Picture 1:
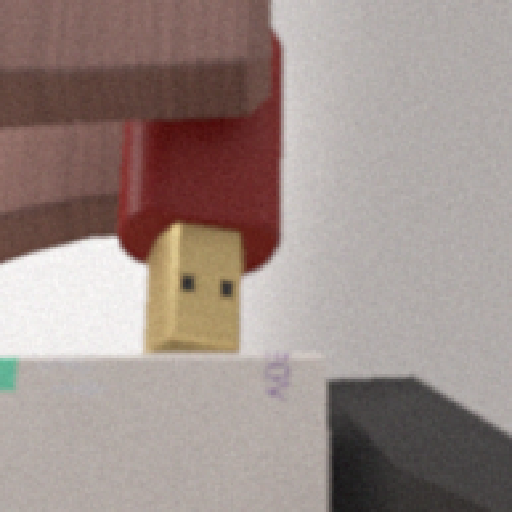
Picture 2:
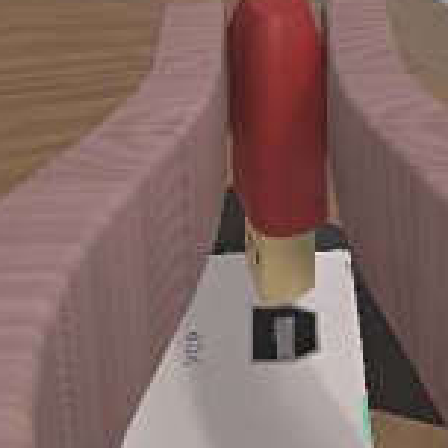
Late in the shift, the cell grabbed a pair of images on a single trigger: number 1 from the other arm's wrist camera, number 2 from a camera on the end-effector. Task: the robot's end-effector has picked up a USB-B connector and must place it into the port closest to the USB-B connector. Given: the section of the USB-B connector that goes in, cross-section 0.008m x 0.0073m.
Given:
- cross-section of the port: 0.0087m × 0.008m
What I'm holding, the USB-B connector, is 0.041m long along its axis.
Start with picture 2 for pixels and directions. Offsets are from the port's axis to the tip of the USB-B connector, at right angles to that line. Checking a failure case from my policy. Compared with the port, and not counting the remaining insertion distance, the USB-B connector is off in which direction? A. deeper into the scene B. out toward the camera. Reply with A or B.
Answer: A
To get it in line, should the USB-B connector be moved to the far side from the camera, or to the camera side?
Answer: To the camera side, 4.3 mm.
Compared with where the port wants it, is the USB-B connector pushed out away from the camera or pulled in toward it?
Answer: Pushed out
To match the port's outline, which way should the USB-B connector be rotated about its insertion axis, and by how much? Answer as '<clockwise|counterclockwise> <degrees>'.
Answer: clockwise 18
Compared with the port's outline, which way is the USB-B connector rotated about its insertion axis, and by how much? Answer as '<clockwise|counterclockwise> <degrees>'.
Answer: counterclockwise 18
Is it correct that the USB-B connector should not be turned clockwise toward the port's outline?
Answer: No
